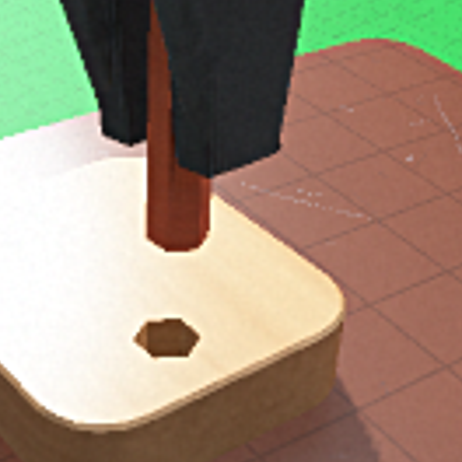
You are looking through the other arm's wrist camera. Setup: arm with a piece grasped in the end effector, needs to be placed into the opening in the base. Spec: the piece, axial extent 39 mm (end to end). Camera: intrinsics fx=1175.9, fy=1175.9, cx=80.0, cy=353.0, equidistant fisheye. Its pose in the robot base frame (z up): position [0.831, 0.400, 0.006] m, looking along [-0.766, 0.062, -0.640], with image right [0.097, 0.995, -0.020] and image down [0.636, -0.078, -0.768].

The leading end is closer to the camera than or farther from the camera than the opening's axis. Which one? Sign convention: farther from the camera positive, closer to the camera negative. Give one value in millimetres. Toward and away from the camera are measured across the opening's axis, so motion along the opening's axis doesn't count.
-1.5

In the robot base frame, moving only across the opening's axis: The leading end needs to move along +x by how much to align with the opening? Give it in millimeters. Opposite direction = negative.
-1.6

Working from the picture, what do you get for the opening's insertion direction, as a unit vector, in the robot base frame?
[0.00, 0.00, -1.00]

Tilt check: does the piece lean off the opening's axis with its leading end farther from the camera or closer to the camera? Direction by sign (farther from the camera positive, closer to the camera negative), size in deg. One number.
-6.0

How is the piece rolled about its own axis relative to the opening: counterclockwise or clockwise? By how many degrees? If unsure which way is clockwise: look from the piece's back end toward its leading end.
Counterclockwise, 3.1 degrees

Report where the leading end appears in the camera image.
[177, 239]

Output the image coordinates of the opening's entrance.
[167, 337]

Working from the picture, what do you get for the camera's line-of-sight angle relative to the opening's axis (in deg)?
51.0 degrees

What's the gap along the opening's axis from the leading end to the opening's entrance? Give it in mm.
19.9 mm

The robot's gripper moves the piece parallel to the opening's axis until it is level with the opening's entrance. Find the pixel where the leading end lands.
[173, 344]
